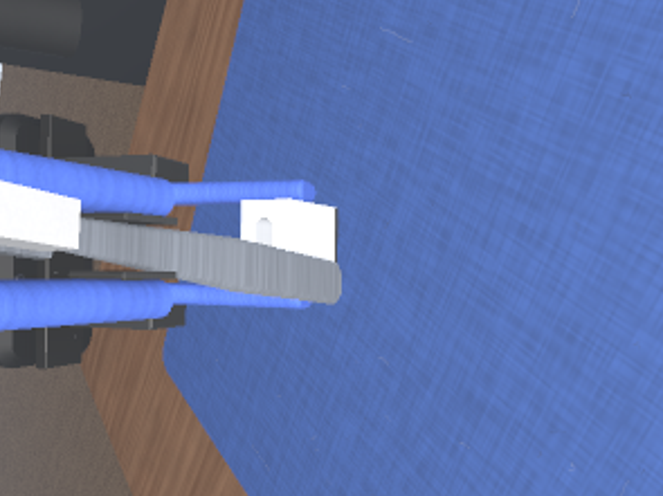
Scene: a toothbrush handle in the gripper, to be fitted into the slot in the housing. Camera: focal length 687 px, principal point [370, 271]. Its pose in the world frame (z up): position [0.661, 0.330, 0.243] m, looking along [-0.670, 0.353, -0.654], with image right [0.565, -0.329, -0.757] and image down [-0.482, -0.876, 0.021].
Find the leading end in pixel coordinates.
[337, 283]
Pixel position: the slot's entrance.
[263, 241]
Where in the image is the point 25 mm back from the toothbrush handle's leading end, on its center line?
[301, 277]
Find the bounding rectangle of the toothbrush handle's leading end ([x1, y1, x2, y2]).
[333, 271, 341, 296]
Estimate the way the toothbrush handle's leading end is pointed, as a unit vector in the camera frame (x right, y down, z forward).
[0.42, 0.10, 0.90]
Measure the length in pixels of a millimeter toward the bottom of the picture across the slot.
2.7
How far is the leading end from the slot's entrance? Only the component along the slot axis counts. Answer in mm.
1 mm
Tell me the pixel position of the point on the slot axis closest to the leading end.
[262, 241]
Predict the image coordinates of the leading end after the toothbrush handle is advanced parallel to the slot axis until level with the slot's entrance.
[338, 283]
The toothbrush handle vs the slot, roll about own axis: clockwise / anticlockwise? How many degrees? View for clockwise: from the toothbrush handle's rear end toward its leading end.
3.2° anticlockwise
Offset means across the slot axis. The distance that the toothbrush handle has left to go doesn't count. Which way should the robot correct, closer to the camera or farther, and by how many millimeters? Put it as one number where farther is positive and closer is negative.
+32 mm
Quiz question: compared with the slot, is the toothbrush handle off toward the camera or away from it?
Toward it
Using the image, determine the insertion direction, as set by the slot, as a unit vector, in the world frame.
[-0.37, 0.17, -0.91]
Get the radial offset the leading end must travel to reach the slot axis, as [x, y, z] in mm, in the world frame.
[-17.4, 27.5, 12.3]
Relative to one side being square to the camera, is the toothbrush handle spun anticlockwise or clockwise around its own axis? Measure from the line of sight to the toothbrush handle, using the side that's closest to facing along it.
anticlockwise
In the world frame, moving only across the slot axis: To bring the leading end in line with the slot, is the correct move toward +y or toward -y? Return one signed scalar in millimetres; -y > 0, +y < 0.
-28
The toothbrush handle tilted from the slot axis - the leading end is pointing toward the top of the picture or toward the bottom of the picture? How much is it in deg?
5.4° down
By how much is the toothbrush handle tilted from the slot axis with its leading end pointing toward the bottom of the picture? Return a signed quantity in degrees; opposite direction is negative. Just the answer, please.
5.4
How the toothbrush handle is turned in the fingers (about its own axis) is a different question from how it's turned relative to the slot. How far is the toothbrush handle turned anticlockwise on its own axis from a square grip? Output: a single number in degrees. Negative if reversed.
3.1
